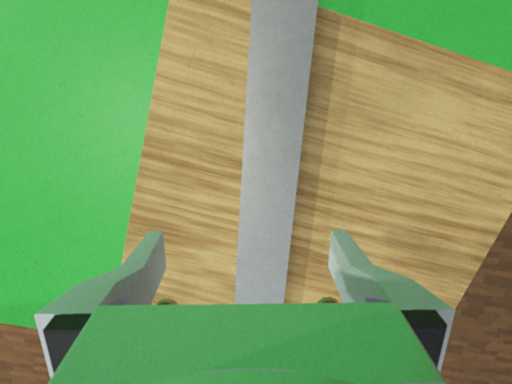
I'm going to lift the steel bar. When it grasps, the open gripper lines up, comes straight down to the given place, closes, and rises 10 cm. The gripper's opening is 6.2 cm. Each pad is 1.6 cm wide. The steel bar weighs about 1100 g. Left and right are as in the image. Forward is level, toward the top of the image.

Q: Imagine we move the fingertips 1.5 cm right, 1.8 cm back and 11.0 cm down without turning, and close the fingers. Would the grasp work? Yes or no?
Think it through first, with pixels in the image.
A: Open fingertips: (225, 194) and (313, 194)
Their height above the table: 1.0 cm
Way in: clear.
The fingers overlap it by 0.6 cm from their tips.
Width at the pads: 3.8 cm
Once gripped, the pads press on it head-on.
Weight: about 1100 g
Center of mass: (267, 193), 0.0 cm horizontally from the middle of where it's gripped
The pads can hold that.
Answer: Yes
